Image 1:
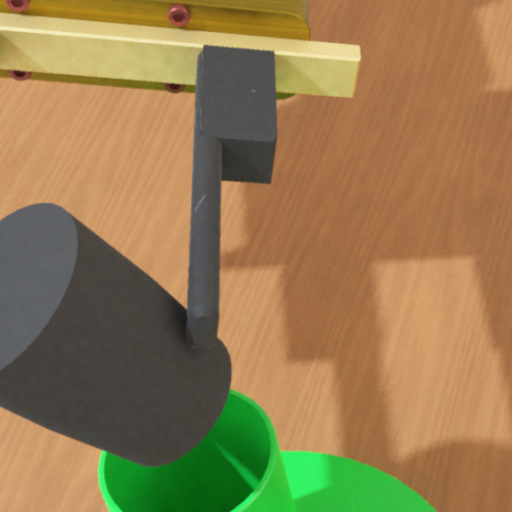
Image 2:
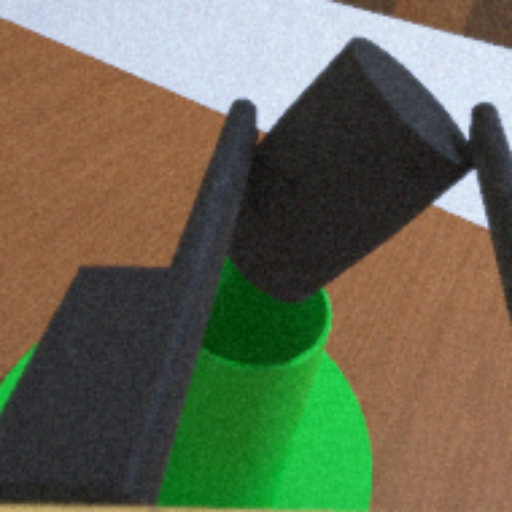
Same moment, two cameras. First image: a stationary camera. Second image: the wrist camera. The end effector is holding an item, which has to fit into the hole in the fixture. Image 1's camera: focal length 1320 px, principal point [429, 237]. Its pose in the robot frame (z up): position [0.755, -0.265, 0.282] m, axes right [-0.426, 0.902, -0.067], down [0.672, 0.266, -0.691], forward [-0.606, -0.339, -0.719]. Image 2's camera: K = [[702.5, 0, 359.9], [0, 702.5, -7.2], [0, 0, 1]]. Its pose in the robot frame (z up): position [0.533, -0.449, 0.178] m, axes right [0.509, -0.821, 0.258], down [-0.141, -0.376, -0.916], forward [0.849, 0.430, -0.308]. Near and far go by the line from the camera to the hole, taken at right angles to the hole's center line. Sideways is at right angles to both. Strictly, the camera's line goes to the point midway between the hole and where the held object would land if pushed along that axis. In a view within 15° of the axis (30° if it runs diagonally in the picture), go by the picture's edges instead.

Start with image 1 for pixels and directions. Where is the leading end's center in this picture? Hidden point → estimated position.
[174, 397]
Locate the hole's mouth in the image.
[187, 455]
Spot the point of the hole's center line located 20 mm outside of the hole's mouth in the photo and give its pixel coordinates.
[166, 395]
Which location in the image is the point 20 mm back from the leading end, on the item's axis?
[102, 353]
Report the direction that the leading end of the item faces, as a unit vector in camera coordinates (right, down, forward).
[0.53, 0.49, 0.69]
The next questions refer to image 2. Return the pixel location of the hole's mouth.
[252, 300]
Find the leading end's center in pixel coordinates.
[264, 243]
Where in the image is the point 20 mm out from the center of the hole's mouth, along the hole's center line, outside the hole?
[272, 226]
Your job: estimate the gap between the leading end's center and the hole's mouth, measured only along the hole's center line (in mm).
16.8 mm
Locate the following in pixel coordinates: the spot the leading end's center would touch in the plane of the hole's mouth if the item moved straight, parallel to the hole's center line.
[247, 305]
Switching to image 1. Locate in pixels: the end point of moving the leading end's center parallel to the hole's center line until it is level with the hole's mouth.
[191, 447]
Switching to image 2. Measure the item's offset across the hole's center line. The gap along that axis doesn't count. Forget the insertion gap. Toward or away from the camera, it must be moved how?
Away from the camera
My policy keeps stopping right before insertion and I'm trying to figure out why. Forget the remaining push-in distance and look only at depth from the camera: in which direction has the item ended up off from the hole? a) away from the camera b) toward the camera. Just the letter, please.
b
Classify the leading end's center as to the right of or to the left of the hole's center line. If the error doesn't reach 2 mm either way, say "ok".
ok
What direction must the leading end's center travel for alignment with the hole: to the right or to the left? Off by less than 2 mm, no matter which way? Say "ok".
ok
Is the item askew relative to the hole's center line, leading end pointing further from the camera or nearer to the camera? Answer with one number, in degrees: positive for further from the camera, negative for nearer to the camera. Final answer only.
-5.8
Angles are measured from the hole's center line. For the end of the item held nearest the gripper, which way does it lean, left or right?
right
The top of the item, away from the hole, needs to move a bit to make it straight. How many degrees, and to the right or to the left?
28.8° to the left
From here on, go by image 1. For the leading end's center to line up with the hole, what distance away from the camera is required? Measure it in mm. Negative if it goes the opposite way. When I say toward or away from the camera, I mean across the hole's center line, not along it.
-1.5
